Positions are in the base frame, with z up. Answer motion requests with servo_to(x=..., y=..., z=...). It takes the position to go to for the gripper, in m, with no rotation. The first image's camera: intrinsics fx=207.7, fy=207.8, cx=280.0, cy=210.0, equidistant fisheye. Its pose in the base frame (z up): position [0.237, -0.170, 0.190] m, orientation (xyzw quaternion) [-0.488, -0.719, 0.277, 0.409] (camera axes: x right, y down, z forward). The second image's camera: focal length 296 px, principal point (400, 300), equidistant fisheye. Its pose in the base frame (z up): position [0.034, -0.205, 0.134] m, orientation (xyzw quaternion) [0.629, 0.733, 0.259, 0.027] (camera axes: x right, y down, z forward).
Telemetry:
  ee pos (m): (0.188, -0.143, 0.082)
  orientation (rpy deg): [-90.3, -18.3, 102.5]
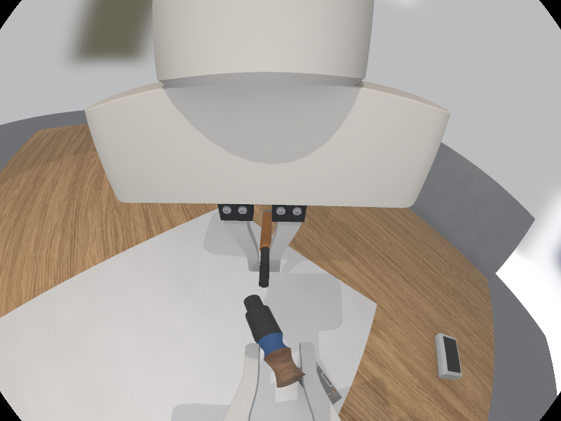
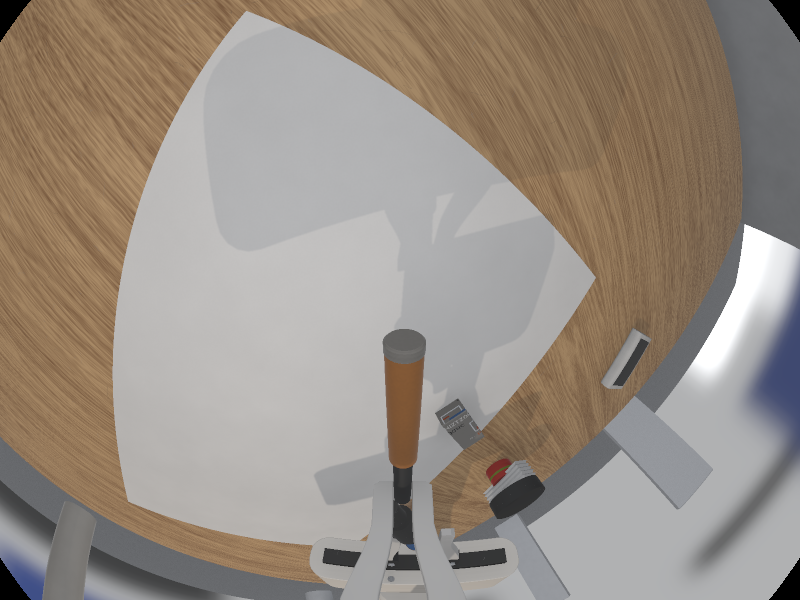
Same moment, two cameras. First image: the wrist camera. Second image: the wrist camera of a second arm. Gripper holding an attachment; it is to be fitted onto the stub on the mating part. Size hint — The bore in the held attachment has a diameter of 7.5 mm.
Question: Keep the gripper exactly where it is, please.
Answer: servo_to(x=0.188, y=-0.143, z=0.082)
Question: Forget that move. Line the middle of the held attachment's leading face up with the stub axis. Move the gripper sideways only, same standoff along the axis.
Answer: servo_to(x=0.186, y=-0.136, z=0.084)
